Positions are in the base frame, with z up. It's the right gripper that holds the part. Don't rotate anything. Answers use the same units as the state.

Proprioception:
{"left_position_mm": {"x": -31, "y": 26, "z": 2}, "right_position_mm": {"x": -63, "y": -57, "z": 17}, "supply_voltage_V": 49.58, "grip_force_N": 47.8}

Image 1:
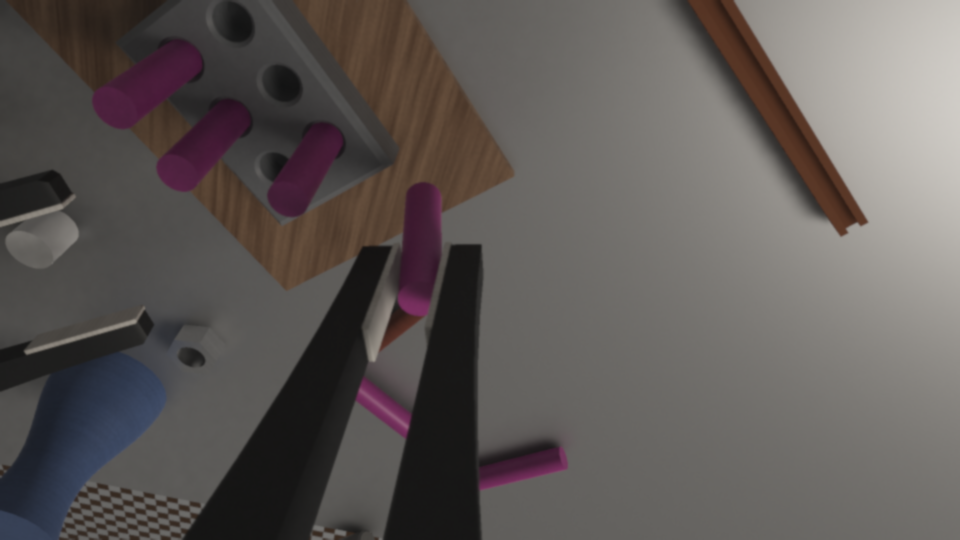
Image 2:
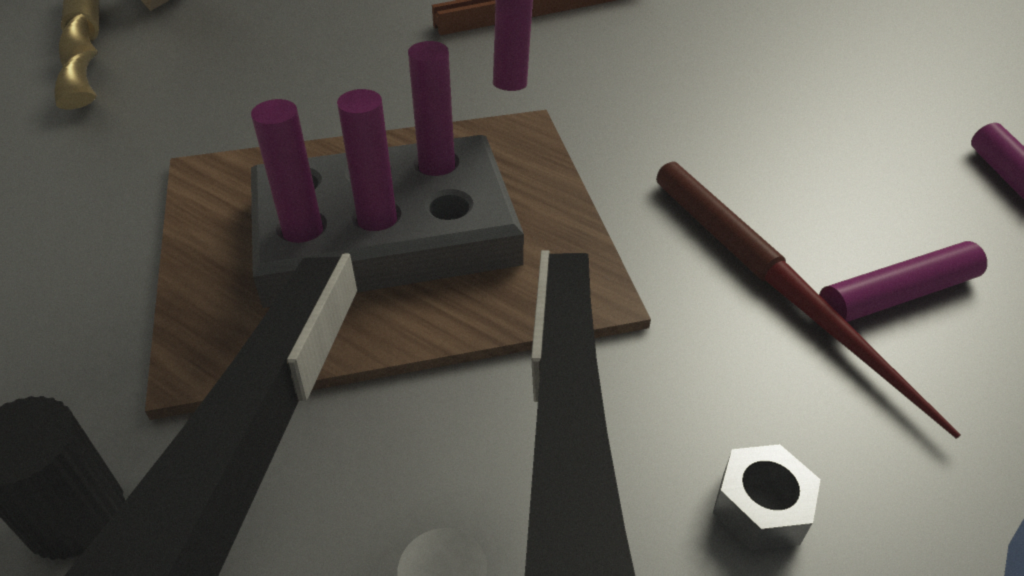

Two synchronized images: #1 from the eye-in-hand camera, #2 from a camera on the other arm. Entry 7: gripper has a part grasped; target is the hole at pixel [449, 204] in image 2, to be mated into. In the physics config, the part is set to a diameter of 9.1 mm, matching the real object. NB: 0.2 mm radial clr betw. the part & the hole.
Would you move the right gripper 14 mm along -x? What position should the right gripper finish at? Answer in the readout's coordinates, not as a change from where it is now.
{"x": -77, "y": -57, "z": 17}
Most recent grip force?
47.8 N
